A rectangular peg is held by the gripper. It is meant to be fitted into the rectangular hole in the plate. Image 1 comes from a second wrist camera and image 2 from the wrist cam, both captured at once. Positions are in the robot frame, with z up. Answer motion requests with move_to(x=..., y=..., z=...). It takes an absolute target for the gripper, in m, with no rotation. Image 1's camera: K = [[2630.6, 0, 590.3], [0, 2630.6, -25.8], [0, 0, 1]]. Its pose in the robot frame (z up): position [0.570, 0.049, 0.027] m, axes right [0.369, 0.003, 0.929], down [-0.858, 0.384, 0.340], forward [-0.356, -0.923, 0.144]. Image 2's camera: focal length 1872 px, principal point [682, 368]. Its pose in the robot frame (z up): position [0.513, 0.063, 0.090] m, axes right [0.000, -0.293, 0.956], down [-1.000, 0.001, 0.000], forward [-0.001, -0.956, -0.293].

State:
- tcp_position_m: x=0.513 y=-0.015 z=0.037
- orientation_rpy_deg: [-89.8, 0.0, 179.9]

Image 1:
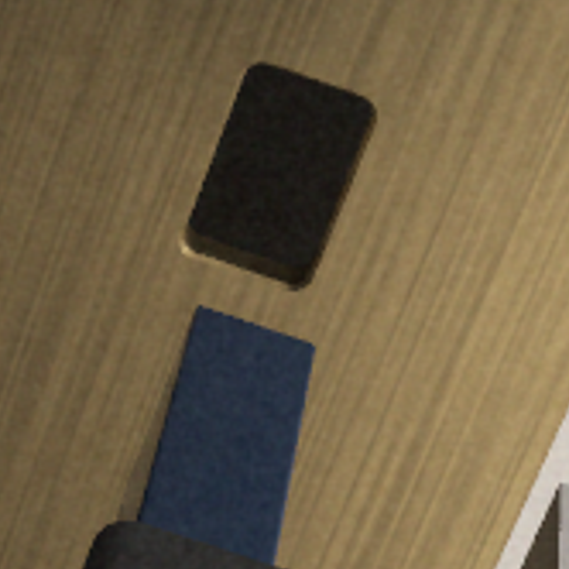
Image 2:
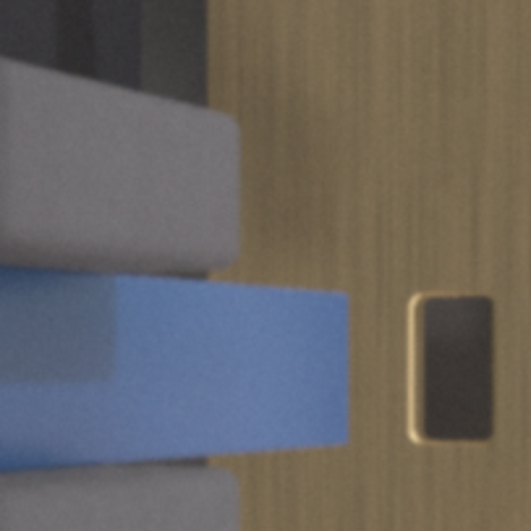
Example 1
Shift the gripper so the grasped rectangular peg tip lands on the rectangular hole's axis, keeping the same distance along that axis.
move_to(x=0.513, y=-0.015, z=0.037)
